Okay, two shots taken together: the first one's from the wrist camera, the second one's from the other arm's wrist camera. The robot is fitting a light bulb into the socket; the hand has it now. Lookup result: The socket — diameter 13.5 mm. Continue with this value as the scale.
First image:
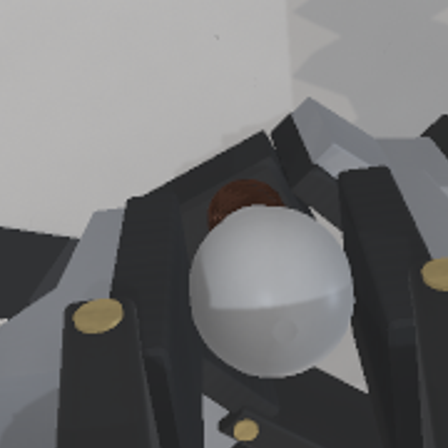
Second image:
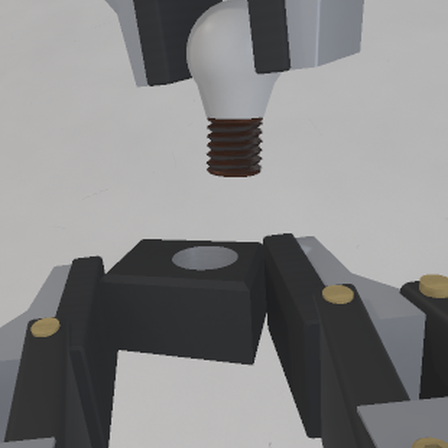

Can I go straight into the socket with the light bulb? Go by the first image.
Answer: No. Tilt the light bulb's tail end 4 deg to the left, pivoting on its leading end. Shift the light bulb 12 mm further from the camera. Then push it straight in.
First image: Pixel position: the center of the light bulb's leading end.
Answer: (245, 214)
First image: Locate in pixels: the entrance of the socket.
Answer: (246, 242)
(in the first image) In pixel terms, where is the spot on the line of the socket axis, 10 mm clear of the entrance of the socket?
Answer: (250, 269)
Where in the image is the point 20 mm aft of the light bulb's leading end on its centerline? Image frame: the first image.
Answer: (264, 272)
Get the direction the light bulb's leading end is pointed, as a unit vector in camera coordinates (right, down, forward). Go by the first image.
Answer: [-0.07, -0.21, 0.98]
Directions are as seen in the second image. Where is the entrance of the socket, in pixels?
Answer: (204, 257)
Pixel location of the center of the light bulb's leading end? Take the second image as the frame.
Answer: (233, 171)
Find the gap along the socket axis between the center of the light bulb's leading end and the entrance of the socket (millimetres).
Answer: 16
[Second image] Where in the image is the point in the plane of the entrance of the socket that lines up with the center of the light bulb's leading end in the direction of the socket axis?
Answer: (237, 240)
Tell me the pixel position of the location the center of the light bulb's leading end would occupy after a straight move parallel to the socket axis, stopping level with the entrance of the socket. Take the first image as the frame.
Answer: (239, 177)
